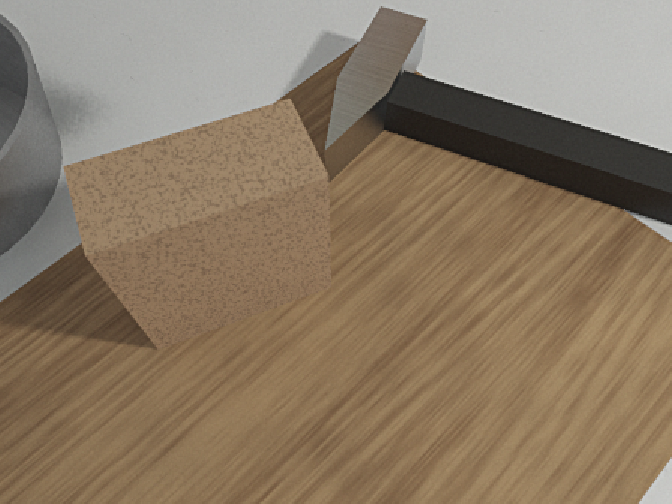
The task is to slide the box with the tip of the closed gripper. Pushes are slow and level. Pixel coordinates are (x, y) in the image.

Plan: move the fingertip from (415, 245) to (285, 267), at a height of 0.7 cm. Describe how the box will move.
It slides along with almost no turn.
